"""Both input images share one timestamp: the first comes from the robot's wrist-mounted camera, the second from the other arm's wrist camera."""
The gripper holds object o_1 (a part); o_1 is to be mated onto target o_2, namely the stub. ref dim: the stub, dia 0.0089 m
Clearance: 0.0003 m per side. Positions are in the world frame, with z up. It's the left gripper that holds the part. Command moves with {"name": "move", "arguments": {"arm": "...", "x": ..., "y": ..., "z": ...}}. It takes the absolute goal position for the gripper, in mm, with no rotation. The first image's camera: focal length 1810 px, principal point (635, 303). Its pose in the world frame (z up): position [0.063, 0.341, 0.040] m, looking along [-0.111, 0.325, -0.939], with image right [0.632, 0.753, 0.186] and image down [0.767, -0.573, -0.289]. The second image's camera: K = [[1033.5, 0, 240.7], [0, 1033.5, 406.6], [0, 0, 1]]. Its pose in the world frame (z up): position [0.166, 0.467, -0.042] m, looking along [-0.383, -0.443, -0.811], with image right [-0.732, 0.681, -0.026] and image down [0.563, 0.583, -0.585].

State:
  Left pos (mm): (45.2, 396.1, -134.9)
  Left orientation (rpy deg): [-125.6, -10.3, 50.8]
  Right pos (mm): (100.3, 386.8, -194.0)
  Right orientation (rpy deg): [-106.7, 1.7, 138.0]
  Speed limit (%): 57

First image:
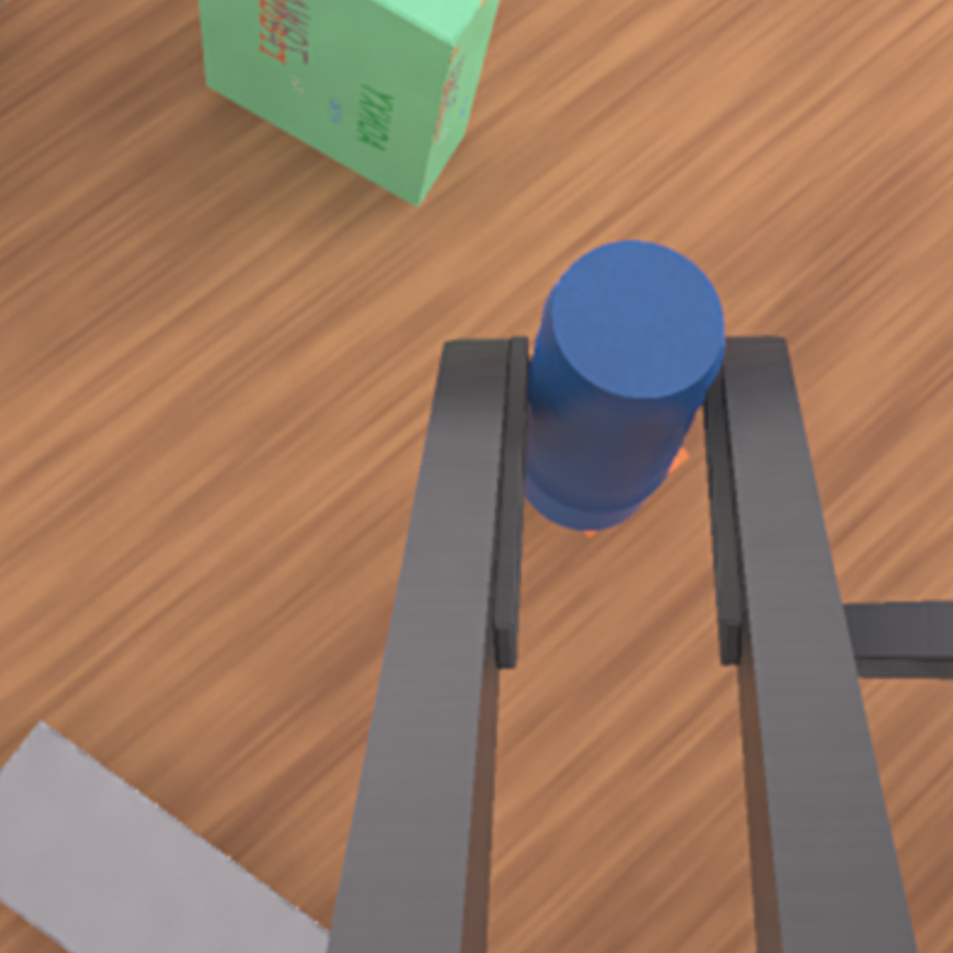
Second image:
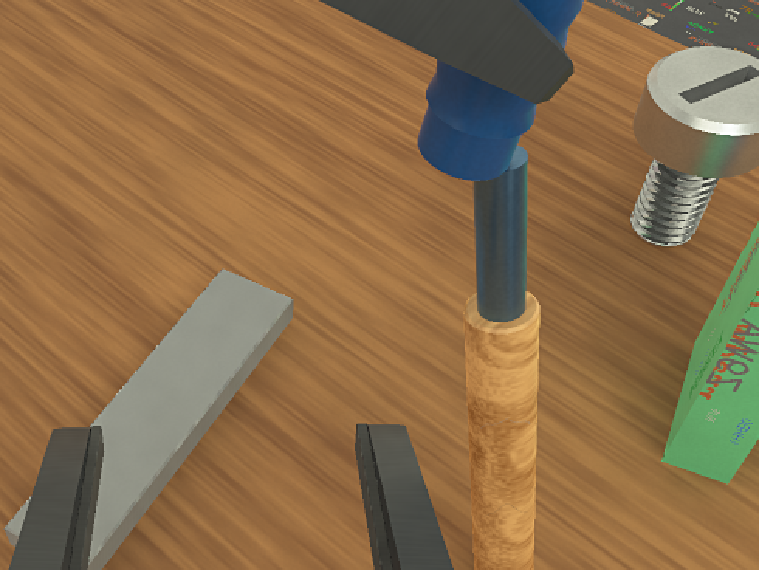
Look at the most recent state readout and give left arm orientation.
[-125.6, -10.3, 50.8]
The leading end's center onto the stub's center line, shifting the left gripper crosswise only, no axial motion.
{"name": "move", "arguments": {"arm": "left", "x": 40.4, "y": 399.7, "z": -134.1}}
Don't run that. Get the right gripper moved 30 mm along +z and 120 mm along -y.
{"name": "move", "arguments": {"arm": "right", "x": 100.3, "y": 266.8, "z": -164.0}}
